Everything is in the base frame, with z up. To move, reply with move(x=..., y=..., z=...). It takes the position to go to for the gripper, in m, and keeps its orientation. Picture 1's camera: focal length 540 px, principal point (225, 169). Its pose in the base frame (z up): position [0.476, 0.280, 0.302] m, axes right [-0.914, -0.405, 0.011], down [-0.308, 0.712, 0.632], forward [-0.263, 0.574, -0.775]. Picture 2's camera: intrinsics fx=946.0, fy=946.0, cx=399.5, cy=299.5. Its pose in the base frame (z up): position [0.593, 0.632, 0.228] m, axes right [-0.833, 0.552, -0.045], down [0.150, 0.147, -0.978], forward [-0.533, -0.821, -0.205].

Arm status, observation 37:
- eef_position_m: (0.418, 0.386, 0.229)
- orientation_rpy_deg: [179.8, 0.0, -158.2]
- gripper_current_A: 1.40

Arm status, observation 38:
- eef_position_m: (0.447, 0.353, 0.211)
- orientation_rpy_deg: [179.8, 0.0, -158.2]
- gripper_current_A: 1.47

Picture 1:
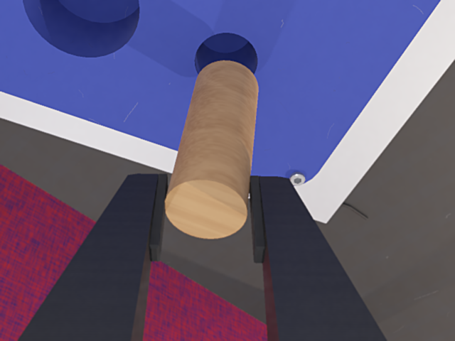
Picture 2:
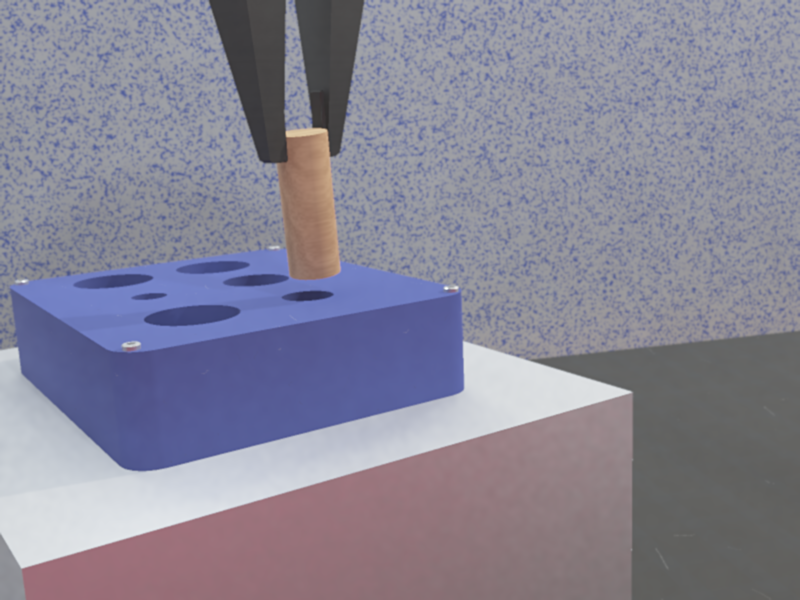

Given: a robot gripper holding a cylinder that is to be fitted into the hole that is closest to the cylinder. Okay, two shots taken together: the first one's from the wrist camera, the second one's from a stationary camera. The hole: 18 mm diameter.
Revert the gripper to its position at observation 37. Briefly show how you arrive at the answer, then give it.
Now at (0.447, 0.353, 0.211)
Move by (-0.029, 0.033, 0.018)
x: 0.447 - 0.029 = 0.418
y: 0.353 + 0.033 = 0.386
z: 0.211 + 0.018 = 0.229
Answer: move(x=0.418, y=0.386, z=0.229)
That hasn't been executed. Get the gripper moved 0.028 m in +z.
move(x=0.447, y=0.353, z=0.239)
